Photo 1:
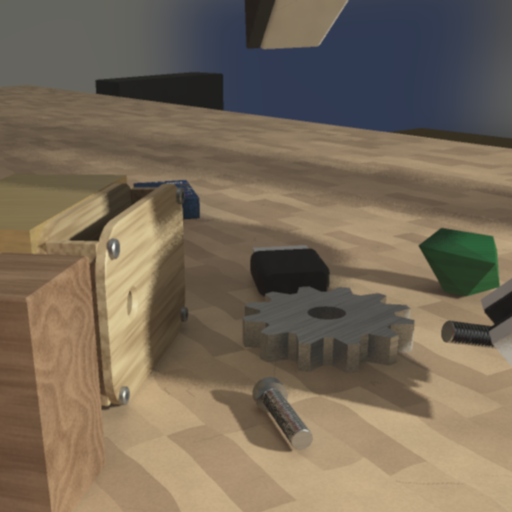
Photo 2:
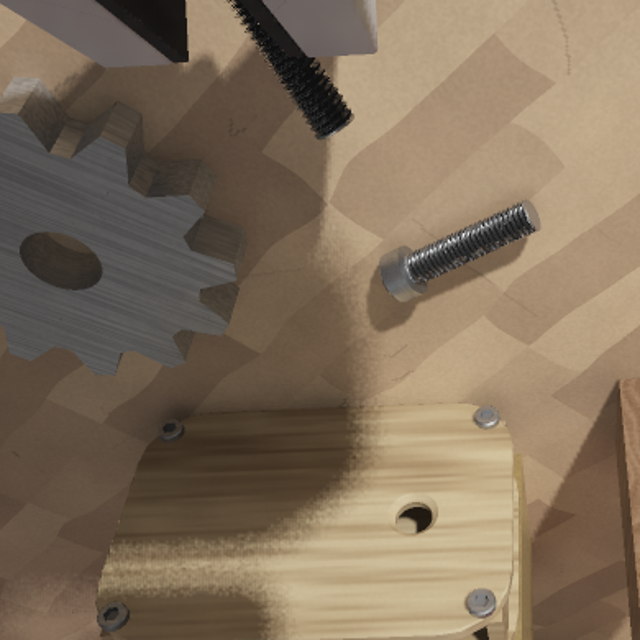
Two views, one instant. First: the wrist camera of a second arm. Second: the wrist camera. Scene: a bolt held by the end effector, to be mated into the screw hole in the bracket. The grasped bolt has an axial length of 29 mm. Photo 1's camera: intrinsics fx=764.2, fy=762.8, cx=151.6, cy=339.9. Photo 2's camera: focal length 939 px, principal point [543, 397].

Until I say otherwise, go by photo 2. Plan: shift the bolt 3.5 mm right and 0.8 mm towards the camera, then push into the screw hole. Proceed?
Not yet. That move goes the wrong way. Tilt the bolt's tail end 19.8° right and 20.5° towards the camera, pivoting on its tip. Move the bolt 3.5 mm left and 0.8 mm towards the camera. Then guide it straight in.
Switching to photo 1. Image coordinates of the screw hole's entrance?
[132, 303]
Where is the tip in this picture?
[447, 331]
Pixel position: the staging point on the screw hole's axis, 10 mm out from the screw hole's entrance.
[165, 305]
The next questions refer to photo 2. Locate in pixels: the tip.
[336, 127]
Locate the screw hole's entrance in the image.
[412, 513]
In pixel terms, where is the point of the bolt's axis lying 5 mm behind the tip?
[313, 93]
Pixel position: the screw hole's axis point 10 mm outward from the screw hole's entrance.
[404, 484]
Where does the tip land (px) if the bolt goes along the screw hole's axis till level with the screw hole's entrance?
[429, 505]
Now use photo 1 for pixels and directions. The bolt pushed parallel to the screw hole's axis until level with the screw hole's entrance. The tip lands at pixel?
[129, 312]
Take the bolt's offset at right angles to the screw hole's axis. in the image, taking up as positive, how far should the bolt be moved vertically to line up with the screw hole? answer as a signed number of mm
+2.8 mm
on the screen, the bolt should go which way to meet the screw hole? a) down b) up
b
